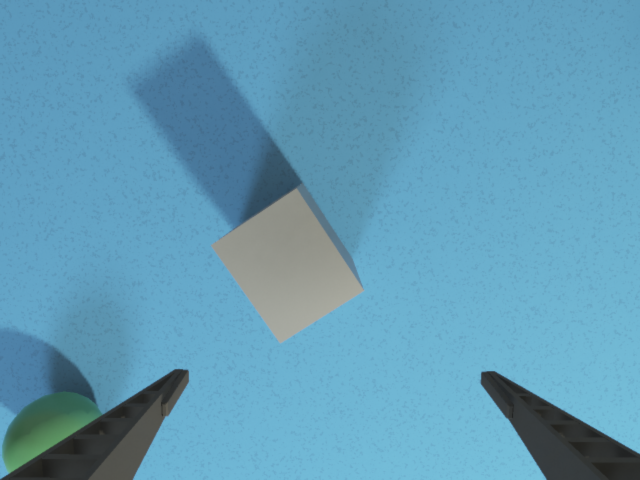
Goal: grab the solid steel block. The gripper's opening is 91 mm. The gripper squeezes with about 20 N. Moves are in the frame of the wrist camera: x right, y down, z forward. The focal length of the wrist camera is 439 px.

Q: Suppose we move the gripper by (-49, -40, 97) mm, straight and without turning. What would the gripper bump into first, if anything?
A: The solid steel block
